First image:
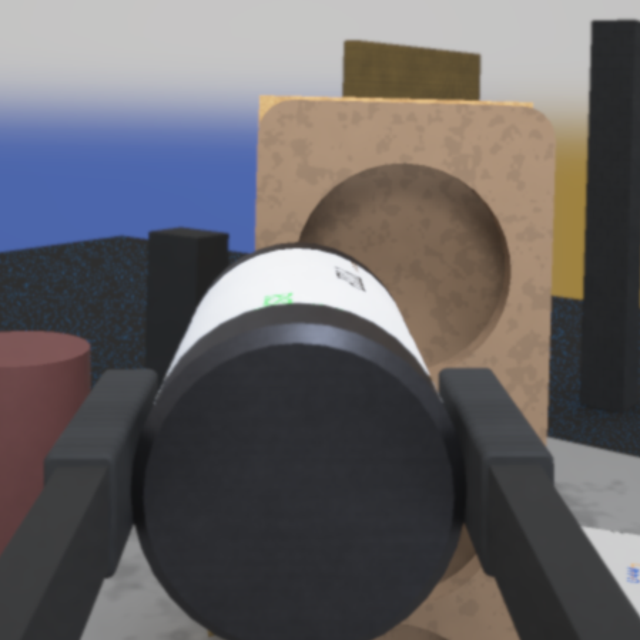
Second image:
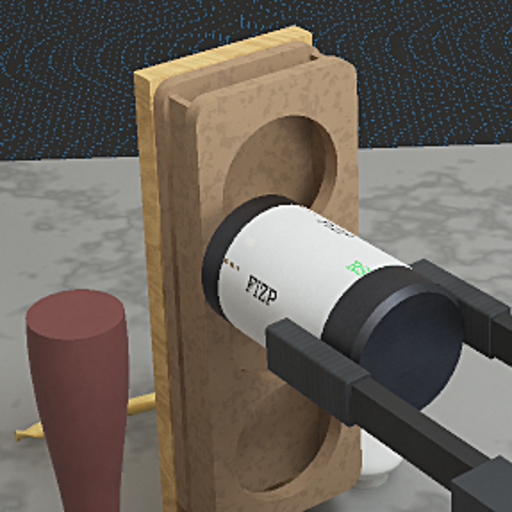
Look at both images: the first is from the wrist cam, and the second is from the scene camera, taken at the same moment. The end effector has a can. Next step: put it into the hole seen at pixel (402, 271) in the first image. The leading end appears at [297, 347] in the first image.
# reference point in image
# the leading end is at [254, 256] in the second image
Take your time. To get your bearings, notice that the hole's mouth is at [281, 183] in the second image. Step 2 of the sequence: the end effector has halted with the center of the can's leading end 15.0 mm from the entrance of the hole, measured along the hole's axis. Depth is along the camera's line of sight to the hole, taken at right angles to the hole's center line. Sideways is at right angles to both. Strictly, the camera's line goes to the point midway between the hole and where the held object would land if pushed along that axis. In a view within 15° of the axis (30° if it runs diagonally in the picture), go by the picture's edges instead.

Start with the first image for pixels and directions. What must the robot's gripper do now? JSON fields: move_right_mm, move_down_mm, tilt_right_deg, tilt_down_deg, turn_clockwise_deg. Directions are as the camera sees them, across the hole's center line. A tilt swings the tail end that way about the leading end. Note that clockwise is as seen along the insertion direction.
{"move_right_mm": 22.6, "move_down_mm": -12.8, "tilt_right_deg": 0, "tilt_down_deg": 0, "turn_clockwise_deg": 0}
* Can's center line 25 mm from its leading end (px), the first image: [297, 382]
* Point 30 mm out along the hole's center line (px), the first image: [419, 299]
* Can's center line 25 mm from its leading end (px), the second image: [301, 286]
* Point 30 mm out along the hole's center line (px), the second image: [337, 215]
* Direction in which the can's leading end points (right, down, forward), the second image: [-0.56, -0.29, 0.78]
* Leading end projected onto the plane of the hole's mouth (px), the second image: [227, 239]
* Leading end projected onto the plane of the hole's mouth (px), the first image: [297, 330]
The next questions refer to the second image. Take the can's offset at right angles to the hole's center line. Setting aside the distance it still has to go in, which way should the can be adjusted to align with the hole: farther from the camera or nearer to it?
Farther
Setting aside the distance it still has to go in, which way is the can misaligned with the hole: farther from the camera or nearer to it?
Nearer
